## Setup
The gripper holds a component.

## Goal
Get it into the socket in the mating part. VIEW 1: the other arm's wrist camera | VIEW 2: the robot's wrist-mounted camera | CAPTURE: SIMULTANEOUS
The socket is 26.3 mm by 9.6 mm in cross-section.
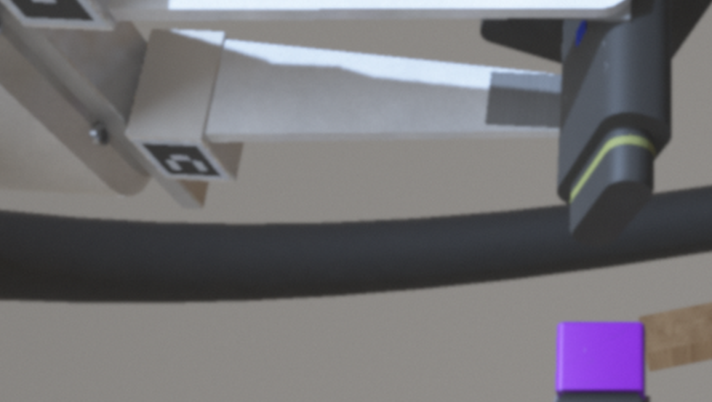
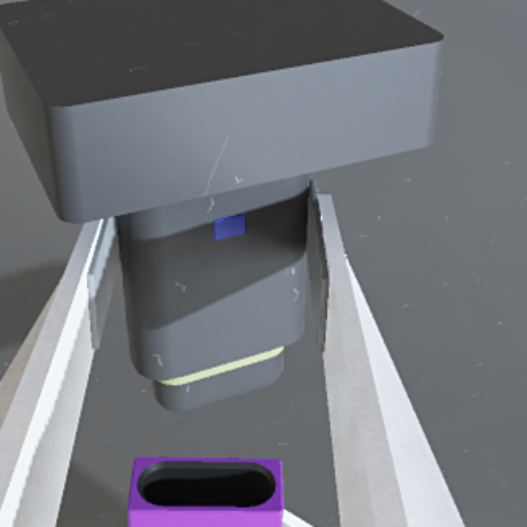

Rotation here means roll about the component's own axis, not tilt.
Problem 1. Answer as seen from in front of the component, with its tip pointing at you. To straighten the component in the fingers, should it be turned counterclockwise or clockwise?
counterclockwise
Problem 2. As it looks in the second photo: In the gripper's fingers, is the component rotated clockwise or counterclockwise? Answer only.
counterclockwise
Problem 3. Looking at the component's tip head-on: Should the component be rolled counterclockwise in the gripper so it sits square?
yes
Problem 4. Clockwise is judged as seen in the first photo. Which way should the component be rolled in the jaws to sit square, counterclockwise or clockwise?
counterclockwise
